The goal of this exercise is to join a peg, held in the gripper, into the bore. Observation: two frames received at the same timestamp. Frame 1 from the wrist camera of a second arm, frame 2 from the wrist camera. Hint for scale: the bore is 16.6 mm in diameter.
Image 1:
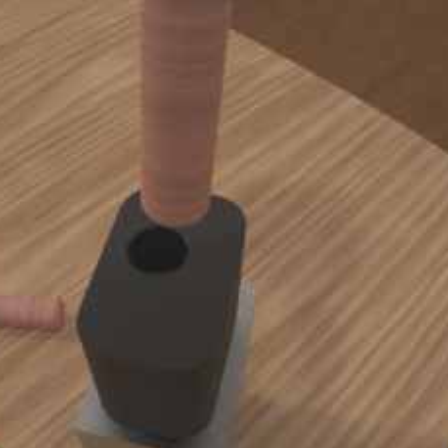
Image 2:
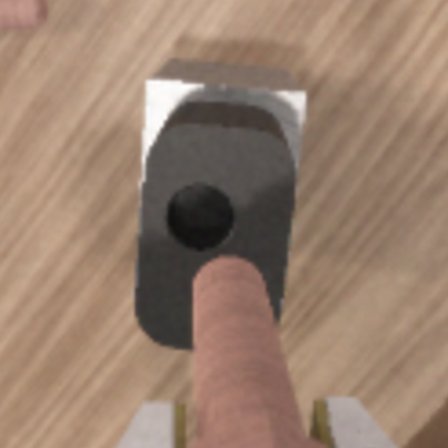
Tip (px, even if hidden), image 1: [175, 204]
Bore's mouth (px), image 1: [157, 248]
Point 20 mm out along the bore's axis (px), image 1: [154, 199]
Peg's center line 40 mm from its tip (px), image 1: [182, 61]
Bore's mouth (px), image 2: [200, 219]
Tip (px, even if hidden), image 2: [228, 288]
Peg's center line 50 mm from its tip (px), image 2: [243, 388]
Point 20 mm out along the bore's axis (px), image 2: [197, 241]
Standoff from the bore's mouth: 28.6 mm
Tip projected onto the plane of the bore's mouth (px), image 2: [228, 251]
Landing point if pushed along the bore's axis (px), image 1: [178, 276]

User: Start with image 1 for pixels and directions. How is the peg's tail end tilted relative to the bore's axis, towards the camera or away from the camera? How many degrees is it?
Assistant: Towards, 0.8°

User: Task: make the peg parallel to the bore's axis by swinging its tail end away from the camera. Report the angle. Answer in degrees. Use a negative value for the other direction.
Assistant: 0.8

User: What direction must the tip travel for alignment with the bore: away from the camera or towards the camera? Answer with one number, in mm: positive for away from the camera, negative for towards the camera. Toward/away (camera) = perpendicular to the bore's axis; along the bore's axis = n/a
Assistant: 9.7

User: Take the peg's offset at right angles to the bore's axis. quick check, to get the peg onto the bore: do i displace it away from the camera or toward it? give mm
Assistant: away from the camera, 9.7 mm

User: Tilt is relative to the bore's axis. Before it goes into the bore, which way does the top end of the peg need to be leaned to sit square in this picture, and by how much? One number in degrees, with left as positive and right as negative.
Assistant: 3.2°

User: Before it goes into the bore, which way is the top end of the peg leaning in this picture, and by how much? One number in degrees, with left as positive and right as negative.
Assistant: -3.2°

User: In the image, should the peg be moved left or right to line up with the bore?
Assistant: Left

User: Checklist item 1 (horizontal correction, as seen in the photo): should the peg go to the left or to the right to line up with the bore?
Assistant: Left

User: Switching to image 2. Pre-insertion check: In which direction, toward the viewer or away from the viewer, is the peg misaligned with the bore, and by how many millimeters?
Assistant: Away from the viewer, 7.8 mm

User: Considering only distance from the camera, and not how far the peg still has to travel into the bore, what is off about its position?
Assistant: It is too far from the camera
